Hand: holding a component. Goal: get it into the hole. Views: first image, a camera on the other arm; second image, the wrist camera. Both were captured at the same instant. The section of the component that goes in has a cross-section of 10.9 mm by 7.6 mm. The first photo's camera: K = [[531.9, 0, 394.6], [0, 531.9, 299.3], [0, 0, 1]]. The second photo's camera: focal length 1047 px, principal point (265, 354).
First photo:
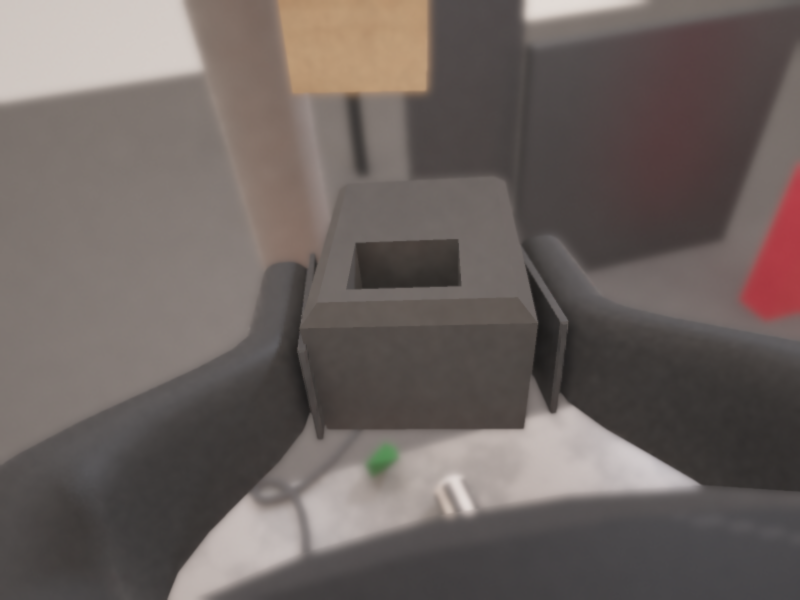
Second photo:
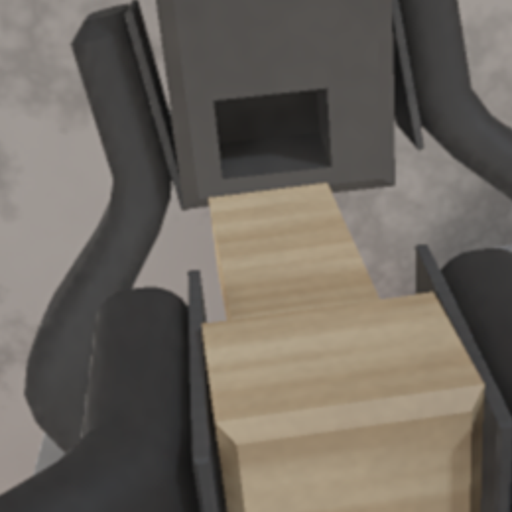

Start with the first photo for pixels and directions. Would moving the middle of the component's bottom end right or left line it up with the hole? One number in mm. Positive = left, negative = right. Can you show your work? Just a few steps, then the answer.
Tip at (363, 77), hole at (404, 263)
Gap along the axis ≈ 20.9 mm
Pushed straight in, it lands at (385, 271)
Its miss has a component of 19.9 px left
Scale that way ≈ 8.93 px/mm
Offset = 19.9 / 8.93 = 2.2 mm
Answer: -2.2
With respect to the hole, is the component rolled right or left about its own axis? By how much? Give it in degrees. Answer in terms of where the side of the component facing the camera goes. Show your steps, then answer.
Across its tip, its midline runs from (301, 78) to (427, 76)
Matched to the hole, that would run from (301, 78) to (427, 76)
So it's rolled about 0°
Answer: 0°
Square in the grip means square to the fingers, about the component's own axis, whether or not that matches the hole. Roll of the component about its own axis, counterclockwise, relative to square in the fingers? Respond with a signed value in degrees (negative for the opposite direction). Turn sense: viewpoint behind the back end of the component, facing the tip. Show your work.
Across its tip, its midline runs from (301, 78) to (427, 76)
Square in the fingers, that would run from (301, 78) to (427, 76)
So it's rolled about 0°
Answer: 0
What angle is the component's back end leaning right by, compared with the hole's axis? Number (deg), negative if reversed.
2
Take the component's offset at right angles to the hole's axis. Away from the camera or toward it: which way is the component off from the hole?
toward
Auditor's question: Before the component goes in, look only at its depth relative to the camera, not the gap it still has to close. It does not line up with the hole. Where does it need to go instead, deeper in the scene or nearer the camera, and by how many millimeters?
Deeper in the scene, 1.3 mm
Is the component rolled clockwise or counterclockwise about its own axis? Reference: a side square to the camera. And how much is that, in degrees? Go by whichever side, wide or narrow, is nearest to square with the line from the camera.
clockwise, 7°
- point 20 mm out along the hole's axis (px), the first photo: (389, 80)
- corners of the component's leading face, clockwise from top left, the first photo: (308, 65), (427, 62), (426, 91), (292, 93)
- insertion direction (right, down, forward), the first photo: [0.08, 0.77, 0.64]
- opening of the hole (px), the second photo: (273, 134)
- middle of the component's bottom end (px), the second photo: (271, 228)
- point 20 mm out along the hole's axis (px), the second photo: (291, 207)
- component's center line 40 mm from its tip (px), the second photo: (353, 498)
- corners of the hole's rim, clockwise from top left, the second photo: (213, 100), (327, 87), (332, 167), (222, 179)
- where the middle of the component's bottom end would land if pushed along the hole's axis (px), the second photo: (256, 150)
